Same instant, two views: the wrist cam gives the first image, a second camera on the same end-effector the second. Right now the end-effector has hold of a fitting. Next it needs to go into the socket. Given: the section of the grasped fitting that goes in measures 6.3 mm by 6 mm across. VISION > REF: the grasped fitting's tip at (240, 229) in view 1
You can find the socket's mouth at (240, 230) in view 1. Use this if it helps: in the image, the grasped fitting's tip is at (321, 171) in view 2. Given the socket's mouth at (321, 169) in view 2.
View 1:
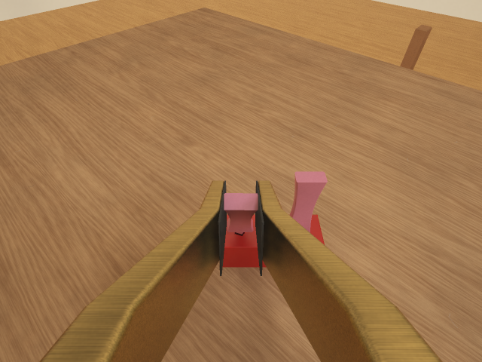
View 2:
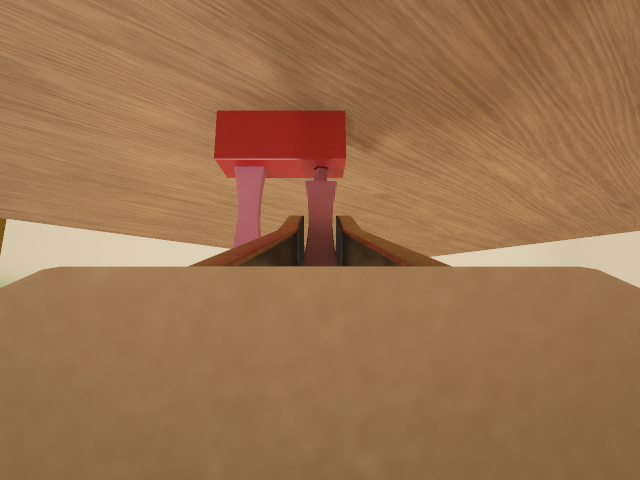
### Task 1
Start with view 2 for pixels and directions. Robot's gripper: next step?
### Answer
Swing the fitting's rear end 22 degrees away from the viewer, pivoting on its tip. Then push it straight in.
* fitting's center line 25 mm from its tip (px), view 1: (240, 218)
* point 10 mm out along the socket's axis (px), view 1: (240, 220)
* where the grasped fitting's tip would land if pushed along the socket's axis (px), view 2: (321, 169)
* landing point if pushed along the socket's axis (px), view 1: (240, 230)
